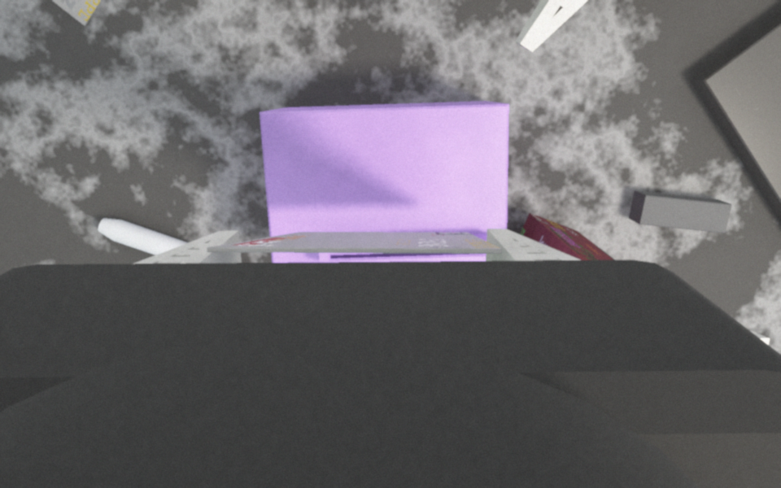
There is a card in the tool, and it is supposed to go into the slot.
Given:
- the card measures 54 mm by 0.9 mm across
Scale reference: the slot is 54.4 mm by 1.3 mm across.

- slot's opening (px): (408, 255)
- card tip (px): (383, 233)
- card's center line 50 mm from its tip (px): (369, 240)
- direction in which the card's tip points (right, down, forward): [0.05, -0.05, 1.00]
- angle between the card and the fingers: 15°
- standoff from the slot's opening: 12.9 mm
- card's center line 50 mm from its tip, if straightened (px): (380, 280)
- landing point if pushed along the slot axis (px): (383, 224)

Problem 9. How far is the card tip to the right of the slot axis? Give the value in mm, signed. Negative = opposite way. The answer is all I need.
-8.4

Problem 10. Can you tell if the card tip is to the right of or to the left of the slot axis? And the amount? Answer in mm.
left, 8.4 mm

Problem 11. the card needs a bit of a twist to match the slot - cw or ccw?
ccw

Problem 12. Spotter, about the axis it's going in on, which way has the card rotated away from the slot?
Clockwise

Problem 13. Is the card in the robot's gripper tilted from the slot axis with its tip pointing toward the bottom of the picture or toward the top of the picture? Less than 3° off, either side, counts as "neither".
down

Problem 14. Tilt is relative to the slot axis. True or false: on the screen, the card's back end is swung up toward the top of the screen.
True

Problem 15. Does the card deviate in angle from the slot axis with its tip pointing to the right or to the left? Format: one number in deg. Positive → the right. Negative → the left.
3

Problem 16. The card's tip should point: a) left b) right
a

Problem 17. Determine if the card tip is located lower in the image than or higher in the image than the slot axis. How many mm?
higher, 10.8 mm
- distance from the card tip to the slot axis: 13.6 mm
